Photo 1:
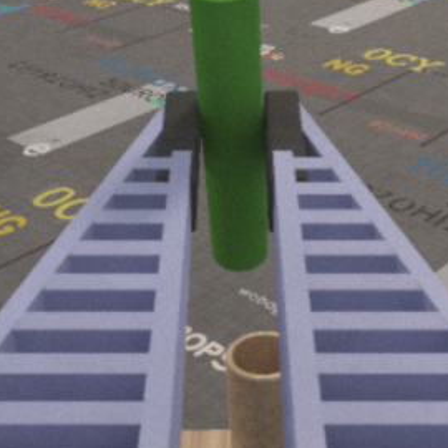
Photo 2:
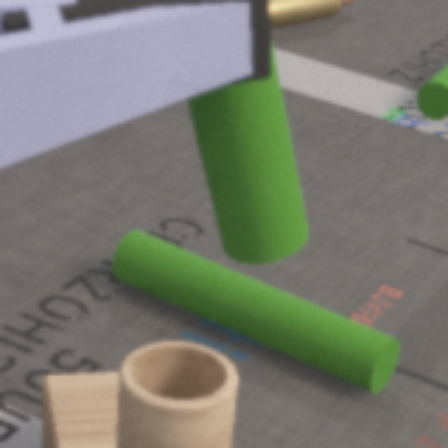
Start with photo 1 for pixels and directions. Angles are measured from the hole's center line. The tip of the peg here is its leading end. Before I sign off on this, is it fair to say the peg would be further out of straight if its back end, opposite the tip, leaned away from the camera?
No

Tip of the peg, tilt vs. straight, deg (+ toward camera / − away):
-17°

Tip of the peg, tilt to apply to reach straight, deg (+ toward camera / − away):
17°

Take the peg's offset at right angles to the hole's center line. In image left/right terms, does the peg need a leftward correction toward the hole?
No

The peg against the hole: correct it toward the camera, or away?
toward the camera
